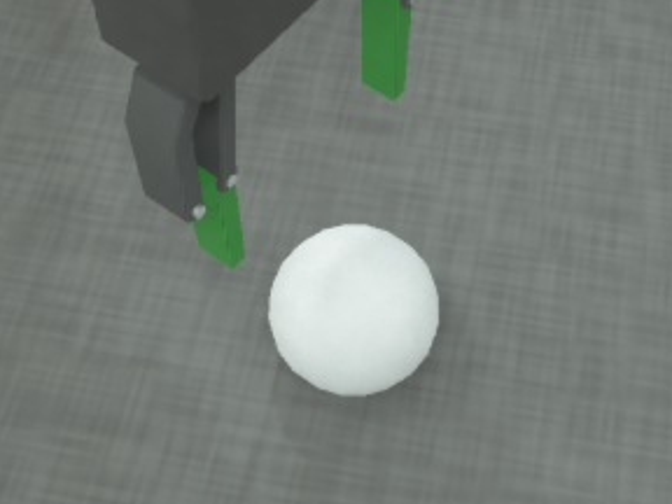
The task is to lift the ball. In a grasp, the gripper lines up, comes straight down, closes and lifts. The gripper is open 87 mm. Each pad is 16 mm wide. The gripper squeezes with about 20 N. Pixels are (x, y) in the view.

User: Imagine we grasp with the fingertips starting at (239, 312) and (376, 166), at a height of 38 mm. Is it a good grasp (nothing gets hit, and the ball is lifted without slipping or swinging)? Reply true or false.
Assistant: false
